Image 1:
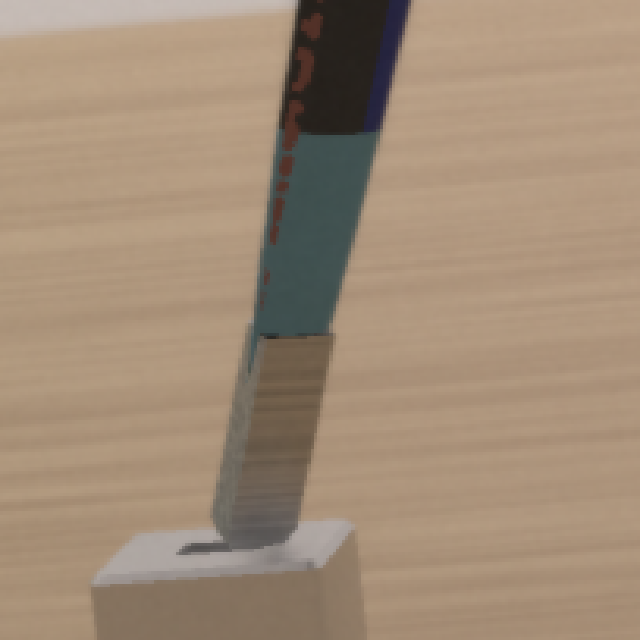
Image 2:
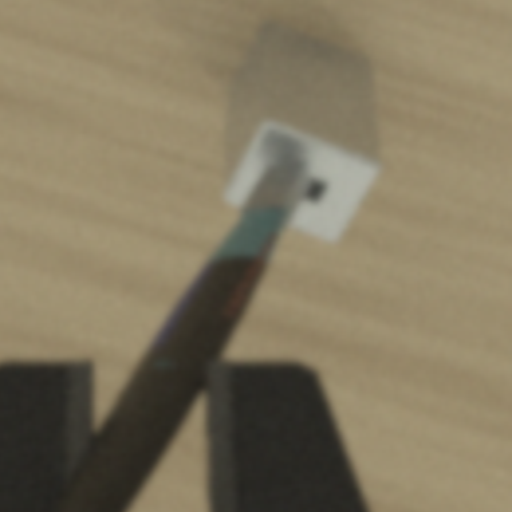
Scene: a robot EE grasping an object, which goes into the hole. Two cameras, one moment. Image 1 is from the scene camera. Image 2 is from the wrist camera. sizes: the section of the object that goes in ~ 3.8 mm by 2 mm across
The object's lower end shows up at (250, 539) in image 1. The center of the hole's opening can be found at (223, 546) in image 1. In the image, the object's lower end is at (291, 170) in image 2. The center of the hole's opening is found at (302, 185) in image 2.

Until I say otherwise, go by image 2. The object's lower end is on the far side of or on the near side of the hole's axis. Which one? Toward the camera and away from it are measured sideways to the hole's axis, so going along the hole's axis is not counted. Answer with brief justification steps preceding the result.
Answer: Image 2: tip at (291, 170), hole at (302, 185)
Image 1: tip at (250, 539), hole at (223, 546)
Let g be the gap along the axis, d the offset away from image 2's camera, and s the offset to the right in image 2
s ≈ -0.9 mm
In image 2 it looks -1.3 mm out along the axis: 0.62 g + 0.78 d = -1.3
In image 1 it looks 0.2 mm out along the axis: 0.98 g + 0.2 d - 0.04 s = 0.2
Solving: g = 0.6 mm, d = -2.1 mm
Answer: near side

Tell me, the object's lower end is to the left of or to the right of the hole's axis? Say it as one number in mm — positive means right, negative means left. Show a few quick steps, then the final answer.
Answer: Tip at (291, 170), hole at (302, 185)
Gap along the axis ≈ 0.6 mm
Pushed straight in, it lands at (291, 166)
Its miss has a component of 10.5 px left
Scale that way ≈ 11.06 px/mm
Offset = 10.5 / 11.06 = 0.9 mm
Answer: -0.9

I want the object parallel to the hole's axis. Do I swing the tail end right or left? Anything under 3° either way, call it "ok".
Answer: right

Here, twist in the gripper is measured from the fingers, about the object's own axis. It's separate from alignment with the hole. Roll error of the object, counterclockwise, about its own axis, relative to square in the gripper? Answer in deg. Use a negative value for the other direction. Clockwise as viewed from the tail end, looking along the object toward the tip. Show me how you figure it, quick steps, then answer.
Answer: Across its tip, its midline runs from (275, 172) to (306, 168)
Square in the fingers, that would run from (275, 169) to (306, 172)
So it's rolled about 13° counterclockwise
Answer: +13

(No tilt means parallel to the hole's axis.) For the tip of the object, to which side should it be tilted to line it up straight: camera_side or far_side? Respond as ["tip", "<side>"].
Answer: ["tip", "camera_side"]

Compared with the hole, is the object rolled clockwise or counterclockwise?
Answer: counterclockwise

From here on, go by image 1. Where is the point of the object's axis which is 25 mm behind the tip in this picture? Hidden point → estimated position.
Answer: (340, 76)

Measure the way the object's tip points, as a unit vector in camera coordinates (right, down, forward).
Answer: [-0.21, 0.91, 0.37]

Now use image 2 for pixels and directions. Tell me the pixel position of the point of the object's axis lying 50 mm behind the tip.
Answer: (139, 429)

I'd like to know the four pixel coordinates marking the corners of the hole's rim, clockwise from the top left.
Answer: (286, 167), (329, 183), (317, 204), (274, 187)

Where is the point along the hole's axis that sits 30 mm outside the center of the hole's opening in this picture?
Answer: (308, 435)

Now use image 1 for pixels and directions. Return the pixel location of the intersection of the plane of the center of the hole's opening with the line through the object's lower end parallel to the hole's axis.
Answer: (252, 550)

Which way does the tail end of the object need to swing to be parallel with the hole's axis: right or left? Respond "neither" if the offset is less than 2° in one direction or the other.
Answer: left

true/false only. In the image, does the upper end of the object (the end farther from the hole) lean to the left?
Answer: false
